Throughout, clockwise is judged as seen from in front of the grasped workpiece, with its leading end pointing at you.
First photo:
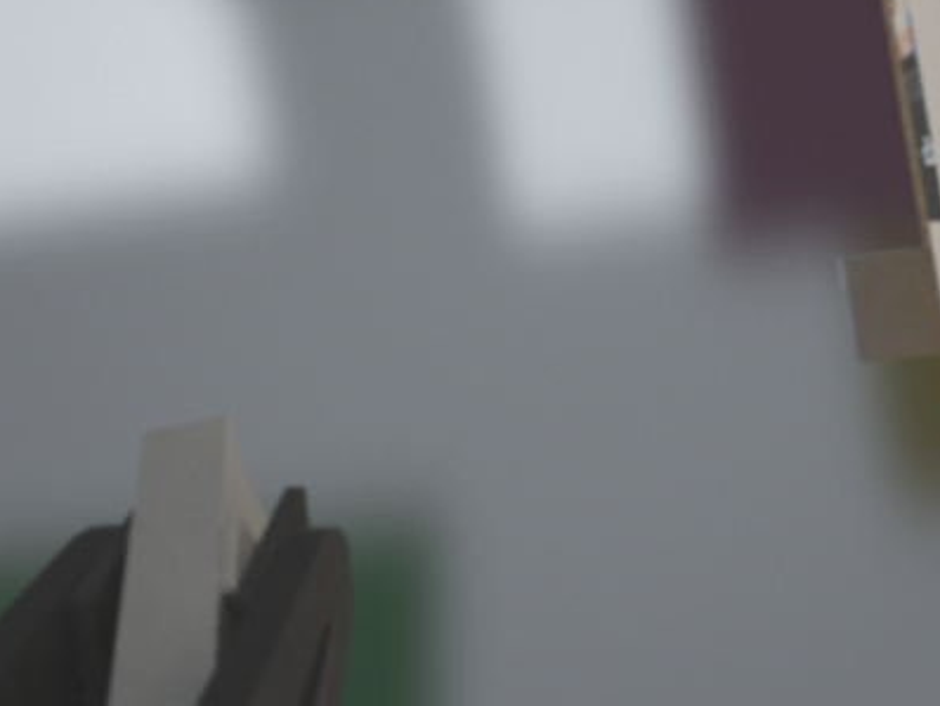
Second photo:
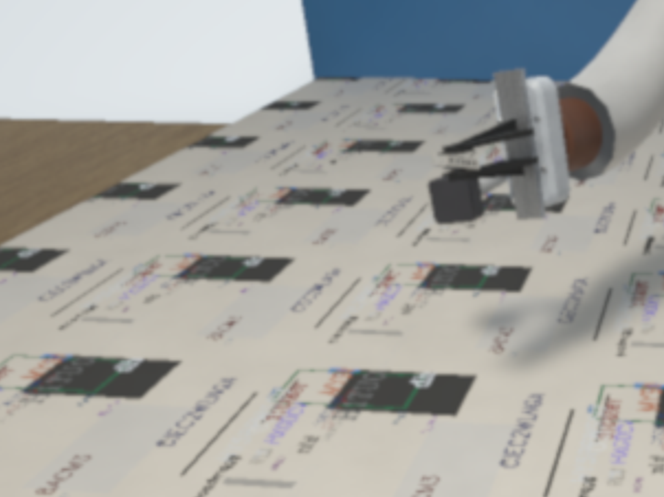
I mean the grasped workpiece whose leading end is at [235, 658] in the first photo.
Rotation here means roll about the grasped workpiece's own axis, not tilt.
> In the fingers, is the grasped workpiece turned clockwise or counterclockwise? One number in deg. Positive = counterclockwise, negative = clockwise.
-15

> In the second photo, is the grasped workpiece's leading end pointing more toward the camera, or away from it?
toward
